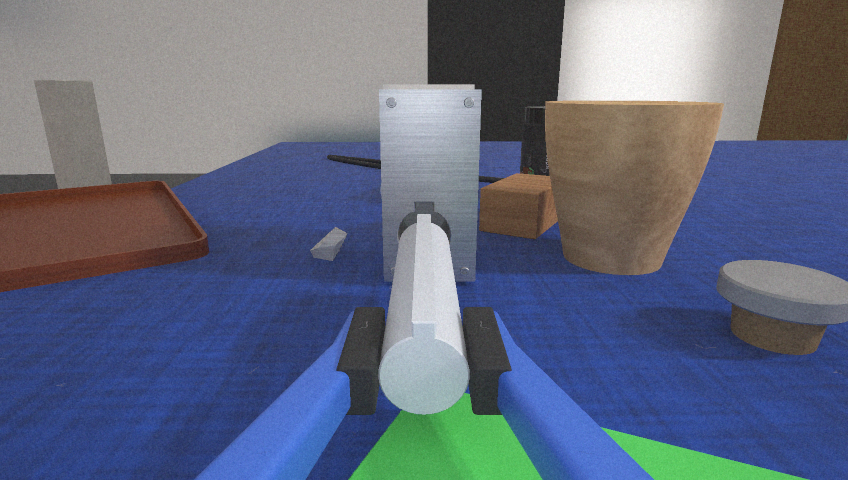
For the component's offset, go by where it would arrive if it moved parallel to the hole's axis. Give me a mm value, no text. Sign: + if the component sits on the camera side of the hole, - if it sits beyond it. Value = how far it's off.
1
